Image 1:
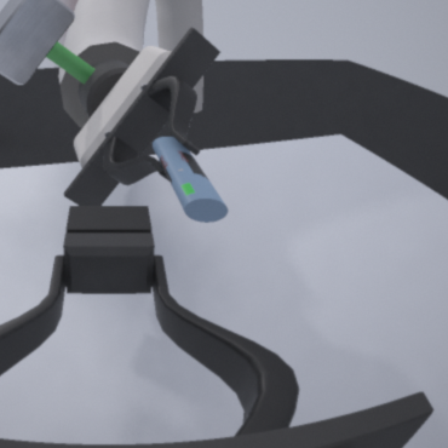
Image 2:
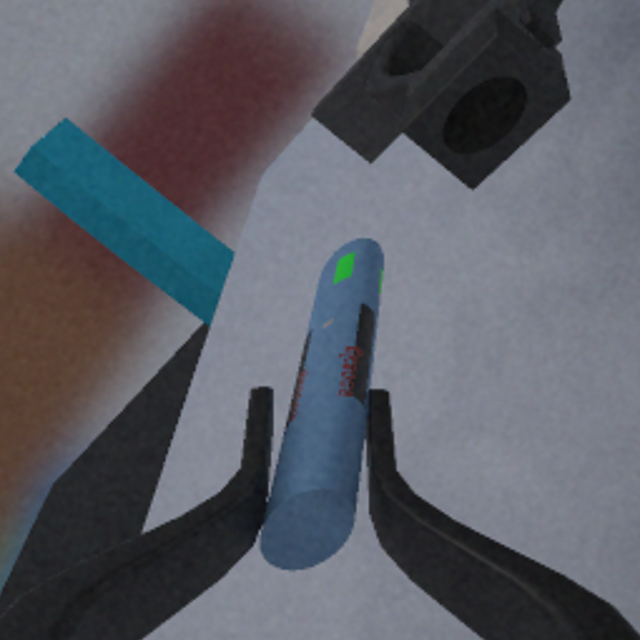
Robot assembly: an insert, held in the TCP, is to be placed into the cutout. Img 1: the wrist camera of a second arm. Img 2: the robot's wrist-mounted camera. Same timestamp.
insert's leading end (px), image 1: (206, 210)
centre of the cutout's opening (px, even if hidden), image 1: (108, 228)
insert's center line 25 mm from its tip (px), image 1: (188, 179)
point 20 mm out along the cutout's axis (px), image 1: (108, 198)
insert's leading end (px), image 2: (350, 276)
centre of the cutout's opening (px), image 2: (484, 116)
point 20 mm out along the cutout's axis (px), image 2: (483, 172)
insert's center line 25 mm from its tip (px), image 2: (336, 361)
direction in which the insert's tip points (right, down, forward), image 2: [0.11, -0.39, 0.91]
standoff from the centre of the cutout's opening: 12 mm
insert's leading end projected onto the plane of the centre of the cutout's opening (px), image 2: (359, 240)
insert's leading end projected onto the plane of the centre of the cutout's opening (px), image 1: (213, 228)
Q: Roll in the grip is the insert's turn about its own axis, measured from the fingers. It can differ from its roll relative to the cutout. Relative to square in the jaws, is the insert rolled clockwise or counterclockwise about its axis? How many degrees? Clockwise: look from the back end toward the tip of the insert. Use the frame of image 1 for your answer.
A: clockwise, 25.9 deg
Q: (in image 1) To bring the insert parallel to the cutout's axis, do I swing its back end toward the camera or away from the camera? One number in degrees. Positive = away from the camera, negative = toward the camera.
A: +1.3
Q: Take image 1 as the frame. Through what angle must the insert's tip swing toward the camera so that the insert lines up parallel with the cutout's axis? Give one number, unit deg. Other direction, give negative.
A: +1.3
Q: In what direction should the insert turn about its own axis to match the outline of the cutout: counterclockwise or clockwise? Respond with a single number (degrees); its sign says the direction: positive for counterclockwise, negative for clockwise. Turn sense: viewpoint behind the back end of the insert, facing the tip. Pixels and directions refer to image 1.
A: -12.5
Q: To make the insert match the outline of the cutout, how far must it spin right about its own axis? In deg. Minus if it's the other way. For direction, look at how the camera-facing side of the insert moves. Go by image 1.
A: -12.5
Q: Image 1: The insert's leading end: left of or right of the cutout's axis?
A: right
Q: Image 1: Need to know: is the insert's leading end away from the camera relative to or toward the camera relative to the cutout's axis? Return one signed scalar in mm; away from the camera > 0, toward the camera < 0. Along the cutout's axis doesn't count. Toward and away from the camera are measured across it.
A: +8
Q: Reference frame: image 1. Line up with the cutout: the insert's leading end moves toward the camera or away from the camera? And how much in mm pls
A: toward, 8 mm
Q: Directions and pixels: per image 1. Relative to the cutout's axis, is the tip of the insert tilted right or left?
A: right
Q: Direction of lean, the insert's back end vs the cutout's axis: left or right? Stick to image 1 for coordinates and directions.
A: left
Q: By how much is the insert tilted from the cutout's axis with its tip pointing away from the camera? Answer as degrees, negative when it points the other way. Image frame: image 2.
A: +4.6
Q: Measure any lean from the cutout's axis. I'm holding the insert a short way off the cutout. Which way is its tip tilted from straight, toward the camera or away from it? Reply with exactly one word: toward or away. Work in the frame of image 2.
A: away
